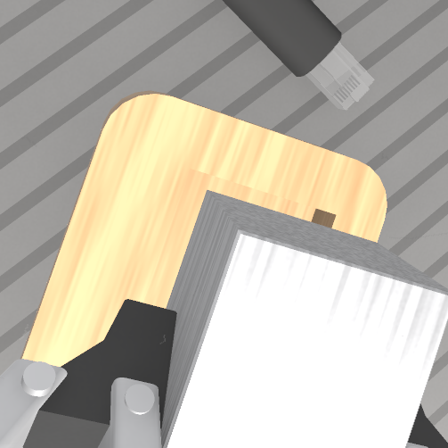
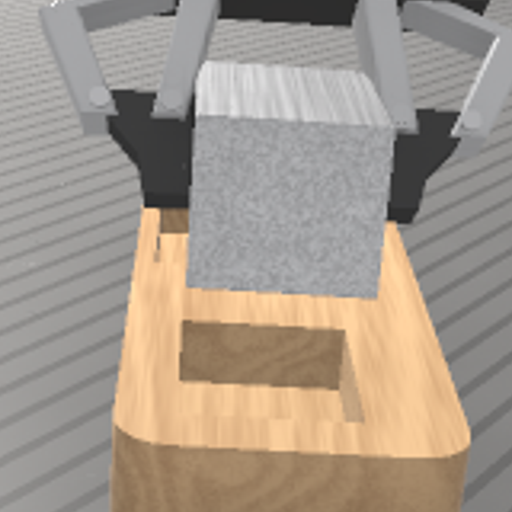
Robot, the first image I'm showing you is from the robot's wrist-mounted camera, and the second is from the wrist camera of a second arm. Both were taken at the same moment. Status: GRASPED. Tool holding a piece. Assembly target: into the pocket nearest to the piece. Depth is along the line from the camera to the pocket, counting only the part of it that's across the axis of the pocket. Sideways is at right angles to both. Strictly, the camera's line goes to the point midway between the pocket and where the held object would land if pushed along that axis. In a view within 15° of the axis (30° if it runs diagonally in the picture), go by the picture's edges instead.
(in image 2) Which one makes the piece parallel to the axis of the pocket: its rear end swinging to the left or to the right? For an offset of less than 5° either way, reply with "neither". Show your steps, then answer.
Leading end at x=276, y=252
30 mm back along its center line: x=287, y=115
If it were straight, that would be at x=287, y=115
The difference has a component of 0.5 px to the right
At about 4.84 px/mm, that's 0.5 / 4.84 = 0.1 mm
Its rear end leans asin(0.1 / 30) = 0° that way
=> neither

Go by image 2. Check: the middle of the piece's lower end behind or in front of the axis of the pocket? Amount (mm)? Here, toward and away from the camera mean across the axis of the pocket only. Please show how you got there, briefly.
Image 2: leading end at x=276, y=252, pocket at x=267, y=368
Image 1: leading end at x=253, y=334, pocket at x=230, y=292
Let g be the gap along the axis, d the offset away from image 2's camera, and s the offset to the right in image 2
s ≈ 0.0 mm
In image 2 it looks 24.8 mm out along the axis: 0.92 g + 0.4 d = 24.8
In image 1 it looks 0.1 mm across the axis (right is positive): -0.77 d - 0.64 s = 0.1
Solving: g = 27.0 mm, d = -0.1 mm
=> 0.1 mm in front

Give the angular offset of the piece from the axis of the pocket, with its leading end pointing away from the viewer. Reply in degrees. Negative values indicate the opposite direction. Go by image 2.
0
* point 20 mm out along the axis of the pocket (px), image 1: x=246, y=322
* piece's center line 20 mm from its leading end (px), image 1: x=276, y=377
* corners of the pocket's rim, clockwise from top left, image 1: x=189, y=168, x=336, y=214, x=269, y=411, x=117, y=376
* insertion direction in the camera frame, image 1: [-0.25, -0.05, 0.97]
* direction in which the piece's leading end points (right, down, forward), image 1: [-0.25, -0.05, 0.97]
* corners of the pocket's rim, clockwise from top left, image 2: x=181, y=320, x=345, y=329, x=365, y=423, x=176, y=413
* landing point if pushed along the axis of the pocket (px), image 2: x=267, y=368
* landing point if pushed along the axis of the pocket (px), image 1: x=230, y=292
